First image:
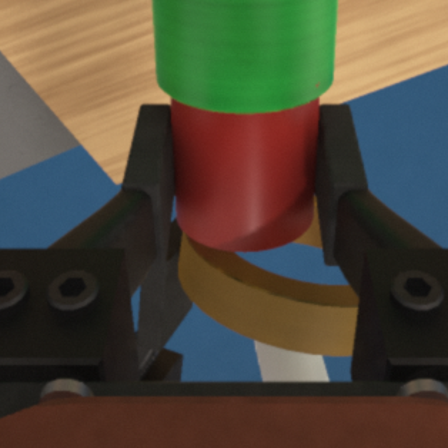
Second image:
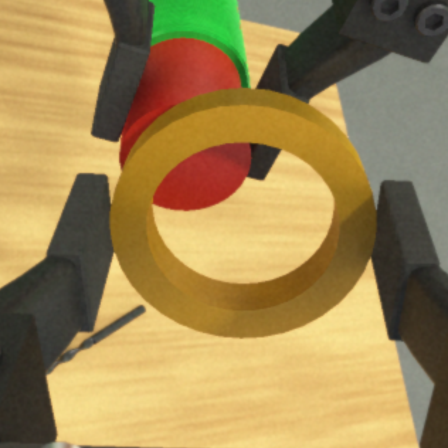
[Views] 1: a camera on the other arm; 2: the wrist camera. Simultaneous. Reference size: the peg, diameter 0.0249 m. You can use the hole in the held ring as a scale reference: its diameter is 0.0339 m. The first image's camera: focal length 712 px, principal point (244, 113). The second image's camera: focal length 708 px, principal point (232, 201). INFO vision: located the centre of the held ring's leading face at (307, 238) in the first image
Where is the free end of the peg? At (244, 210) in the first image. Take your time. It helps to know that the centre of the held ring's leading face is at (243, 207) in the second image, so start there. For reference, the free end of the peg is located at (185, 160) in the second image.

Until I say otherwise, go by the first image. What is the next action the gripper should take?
Tilt the held ring's back end 8° right and 10° away from the camera, pivoting on its leading end. Move the held ring 12 mm left. Then slide it straight on.
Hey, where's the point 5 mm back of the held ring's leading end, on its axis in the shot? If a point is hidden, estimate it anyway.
(303, 262)
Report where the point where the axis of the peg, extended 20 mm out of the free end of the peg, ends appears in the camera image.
(244, 298)
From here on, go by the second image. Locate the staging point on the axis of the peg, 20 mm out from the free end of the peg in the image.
(187, 230)
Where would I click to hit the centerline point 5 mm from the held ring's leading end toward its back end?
(242, 220)
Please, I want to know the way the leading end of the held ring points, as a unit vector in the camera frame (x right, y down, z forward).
[0.02, -0.46, 0.89]
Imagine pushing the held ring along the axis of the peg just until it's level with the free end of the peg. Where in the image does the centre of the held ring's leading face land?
(240, 183)
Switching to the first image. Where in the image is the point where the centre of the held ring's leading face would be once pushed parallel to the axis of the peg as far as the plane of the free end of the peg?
(309, 204)
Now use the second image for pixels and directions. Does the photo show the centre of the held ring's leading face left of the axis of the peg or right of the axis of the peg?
Right
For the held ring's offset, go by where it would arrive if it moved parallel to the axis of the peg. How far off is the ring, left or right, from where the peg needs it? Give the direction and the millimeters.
10 mm right
